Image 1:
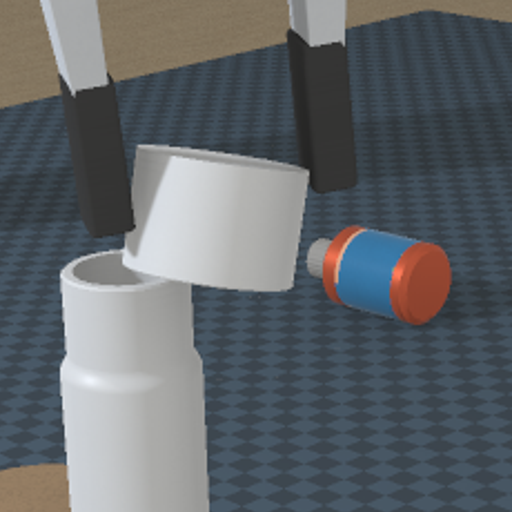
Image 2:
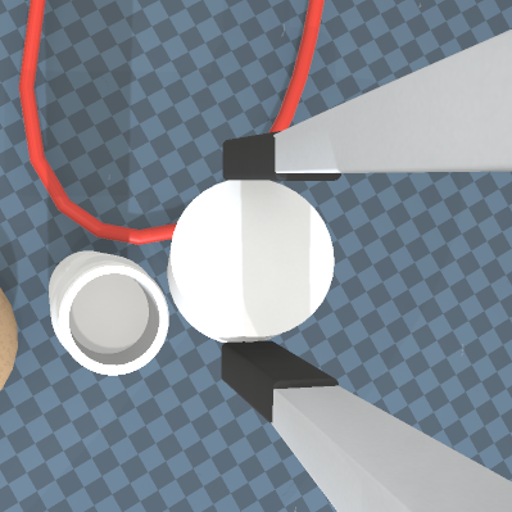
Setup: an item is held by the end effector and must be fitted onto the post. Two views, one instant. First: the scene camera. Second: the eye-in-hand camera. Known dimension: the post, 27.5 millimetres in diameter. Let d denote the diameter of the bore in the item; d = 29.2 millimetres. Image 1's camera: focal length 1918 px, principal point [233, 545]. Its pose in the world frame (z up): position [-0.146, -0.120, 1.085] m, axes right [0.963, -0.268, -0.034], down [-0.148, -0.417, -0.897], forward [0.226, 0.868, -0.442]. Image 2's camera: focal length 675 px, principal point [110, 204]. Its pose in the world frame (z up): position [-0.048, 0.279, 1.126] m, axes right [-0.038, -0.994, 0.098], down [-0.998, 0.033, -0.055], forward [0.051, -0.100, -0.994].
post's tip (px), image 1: [125, 268]
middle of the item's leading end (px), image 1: [207, 275]
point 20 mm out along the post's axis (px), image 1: [119, 175]
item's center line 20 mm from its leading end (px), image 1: [221, 173]
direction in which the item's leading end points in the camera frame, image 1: [-0.14, 0.96, 0.26]
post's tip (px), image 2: [114, 319]
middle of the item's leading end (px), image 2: [237, 273]
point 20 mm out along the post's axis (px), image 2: [124, 329]
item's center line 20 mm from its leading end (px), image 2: [249, 257]
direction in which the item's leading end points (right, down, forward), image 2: [0.05, 0.27, 0.96]
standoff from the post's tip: 6.4 mm
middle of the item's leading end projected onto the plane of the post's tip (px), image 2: [230, 272]
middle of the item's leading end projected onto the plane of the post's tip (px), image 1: [208, 306]

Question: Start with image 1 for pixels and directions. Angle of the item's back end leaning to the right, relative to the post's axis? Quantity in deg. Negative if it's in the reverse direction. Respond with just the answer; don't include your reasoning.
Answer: 11

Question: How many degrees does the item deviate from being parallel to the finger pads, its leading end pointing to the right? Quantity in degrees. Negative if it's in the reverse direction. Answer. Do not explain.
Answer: -18

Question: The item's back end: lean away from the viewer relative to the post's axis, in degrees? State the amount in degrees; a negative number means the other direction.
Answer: 11

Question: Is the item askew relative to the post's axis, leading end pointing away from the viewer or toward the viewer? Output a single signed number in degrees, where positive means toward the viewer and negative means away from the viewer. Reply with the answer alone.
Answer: 11

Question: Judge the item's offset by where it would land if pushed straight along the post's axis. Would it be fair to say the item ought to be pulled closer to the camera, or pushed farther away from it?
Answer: pushed

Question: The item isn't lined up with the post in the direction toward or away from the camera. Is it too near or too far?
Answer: Too near

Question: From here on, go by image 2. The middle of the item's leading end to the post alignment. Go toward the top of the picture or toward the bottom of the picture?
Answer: down

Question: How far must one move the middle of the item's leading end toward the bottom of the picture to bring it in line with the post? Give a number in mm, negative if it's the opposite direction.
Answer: 11.4
